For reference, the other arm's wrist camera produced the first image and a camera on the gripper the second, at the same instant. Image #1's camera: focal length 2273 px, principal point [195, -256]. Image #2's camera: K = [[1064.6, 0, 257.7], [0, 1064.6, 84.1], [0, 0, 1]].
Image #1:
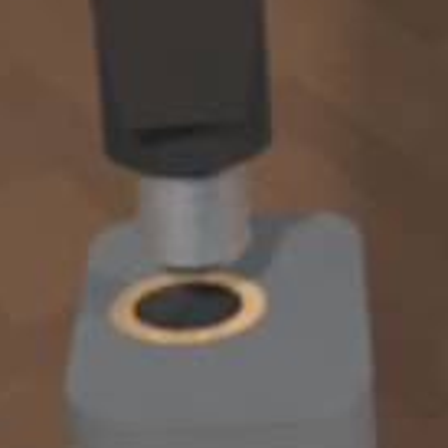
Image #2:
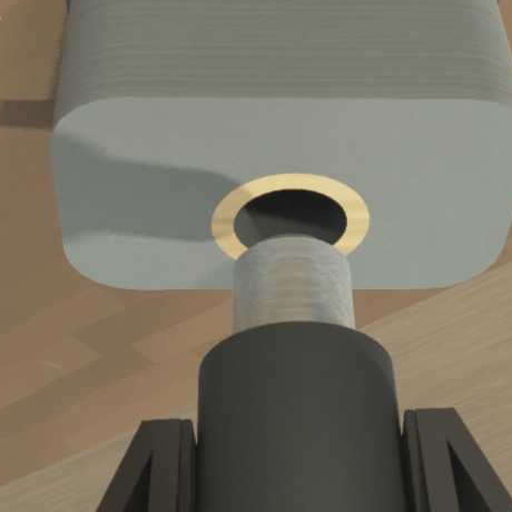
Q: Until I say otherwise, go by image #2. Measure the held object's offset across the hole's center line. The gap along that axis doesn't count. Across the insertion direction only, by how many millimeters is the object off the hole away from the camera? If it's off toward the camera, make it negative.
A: -1.3 mm

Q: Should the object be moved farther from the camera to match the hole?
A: Yes

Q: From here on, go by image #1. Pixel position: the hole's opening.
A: [188, 306]

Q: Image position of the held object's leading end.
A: [196, 259]

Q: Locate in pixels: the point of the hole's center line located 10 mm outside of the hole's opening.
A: [182, 223]

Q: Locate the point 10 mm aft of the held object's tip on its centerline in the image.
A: [190, 175]

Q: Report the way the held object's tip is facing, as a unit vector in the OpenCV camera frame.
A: [0.07, 0.98, 0.19]

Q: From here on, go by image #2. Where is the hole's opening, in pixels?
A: [290, 224]

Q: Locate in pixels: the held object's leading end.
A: [290, 258]

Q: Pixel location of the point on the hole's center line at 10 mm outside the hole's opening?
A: [295, 300]

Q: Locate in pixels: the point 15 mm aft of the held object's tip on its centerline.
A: [296, 383]

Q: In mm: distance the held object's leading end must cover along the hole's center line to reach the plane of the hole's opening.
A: 5.5 mm

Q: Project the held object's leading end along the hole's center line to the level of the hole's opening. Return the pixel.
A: [287, 217]

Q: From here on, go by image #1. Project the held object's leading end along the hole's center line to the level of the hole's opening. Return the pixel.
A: [199, 304]
